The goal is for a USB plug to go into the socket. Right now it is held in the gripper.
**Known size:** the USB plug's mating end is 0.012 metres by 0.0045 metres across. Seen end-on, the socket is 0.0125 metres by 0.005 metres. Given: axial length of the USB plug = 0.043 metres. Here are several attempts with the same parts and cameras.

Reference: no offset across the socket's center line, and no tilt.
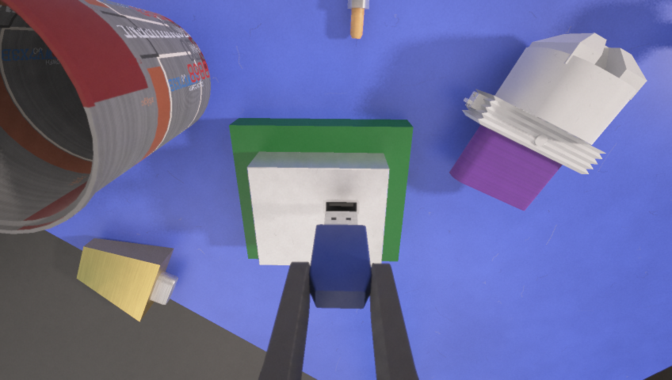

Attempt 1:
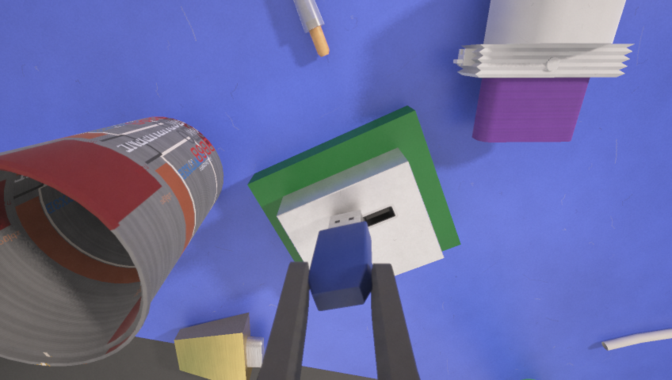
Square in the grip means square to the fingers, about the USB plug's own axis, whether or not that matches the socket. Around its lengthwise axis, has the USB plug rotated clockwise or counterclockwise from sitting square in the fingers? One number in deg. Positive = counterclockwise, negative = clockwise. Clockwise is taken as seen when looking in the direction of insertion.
17
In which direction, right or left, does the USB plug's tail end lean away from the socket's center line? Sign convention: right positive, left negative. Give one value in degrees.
-6
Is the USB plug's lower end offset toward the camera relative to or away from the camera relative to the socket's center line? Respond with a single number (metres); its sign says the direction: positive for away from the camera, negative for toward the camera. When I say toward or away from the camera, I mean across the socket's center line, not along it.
-0.0036
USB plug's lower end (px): (346, 217)

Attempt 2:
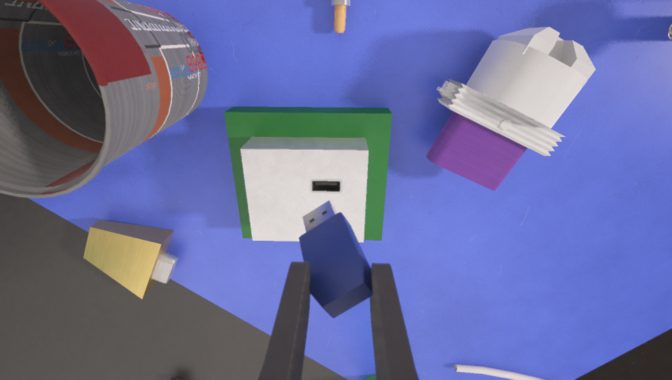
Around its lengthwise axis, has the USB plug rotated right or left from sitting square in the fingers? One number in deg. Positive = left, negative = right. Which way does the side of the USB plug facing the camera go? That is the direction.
30
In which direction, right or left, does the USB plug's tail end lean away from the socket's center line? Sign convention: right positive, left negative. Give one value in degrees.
15
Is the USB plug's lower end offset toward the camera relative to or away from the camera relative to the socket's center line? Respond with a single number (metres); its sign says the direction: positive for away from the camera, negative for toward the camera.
0.0003
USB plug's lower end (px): (318, 212)

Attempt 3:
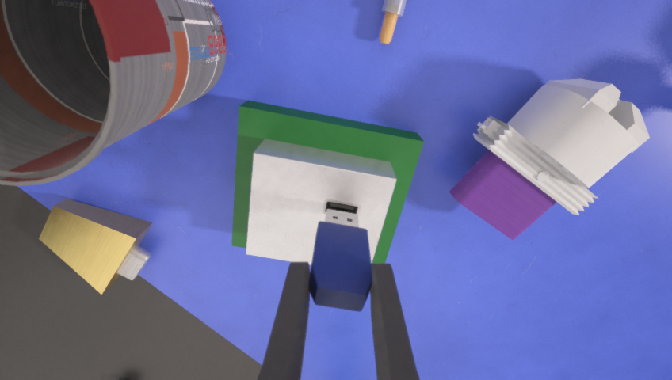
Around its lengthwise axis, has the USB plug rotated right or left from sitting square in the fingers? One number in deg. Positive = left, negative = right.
-10
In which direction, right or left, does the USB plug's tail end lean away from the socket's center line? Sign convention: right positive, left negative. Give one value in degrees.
0
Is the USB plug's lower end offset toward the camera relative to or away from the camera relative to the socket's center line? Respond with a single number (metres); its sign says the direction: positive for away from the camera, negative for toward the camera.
0.0002
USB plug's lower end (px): (341, 216)

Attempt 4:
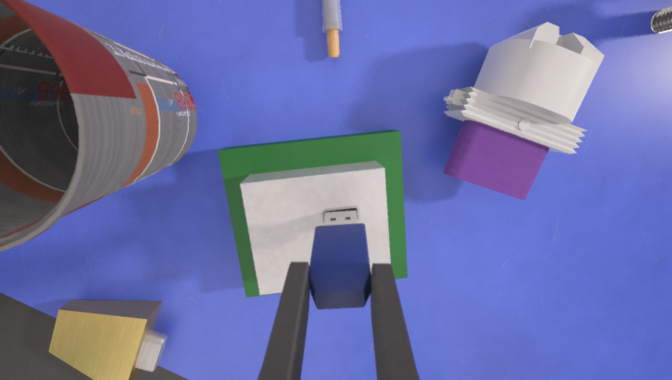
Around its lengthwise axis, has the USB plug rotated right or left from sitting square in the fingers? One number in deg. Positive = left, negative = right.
5
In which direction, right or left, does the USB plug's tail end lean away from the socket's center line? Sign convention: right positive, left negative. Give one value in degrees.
-7
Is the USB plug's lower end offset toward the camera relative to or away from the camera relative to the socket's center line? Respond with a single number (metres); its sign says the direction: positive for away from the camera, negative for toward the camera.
-0.0002
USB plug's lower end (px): (341, 216)

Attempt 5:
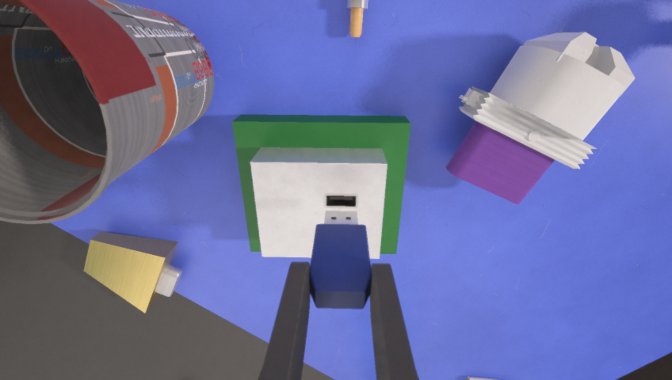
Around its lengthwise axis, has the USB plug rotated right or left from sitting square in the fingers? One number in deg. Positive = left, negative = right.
0
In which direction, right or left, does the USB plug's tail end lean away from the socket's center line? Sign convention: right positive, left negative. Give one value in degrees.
0
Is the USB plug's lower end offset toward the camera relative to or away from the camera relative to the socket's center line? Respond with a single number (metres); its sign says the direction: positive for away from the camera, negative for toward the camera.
-0.0001
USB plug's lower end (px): (341, 215)

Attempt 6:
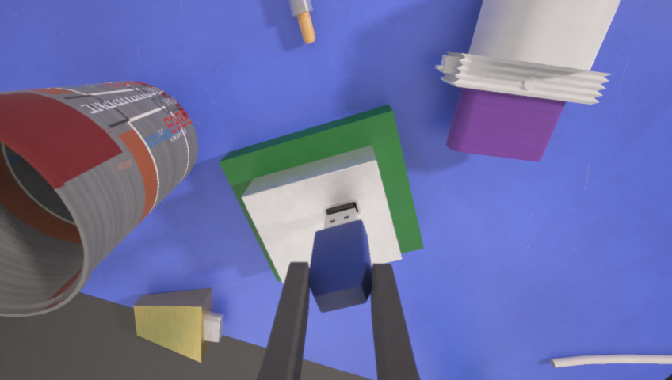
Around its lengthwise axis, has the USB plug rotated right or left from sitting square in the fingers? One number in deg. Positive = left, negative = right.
19
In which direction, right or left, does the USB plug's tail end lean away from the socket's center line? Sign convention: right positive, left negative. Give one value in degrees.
0
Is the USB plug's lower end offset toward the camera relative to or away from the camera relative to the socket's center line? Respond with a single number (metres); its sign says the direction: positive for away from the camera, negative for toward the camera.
0.0000
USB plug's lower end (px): (341, 216)
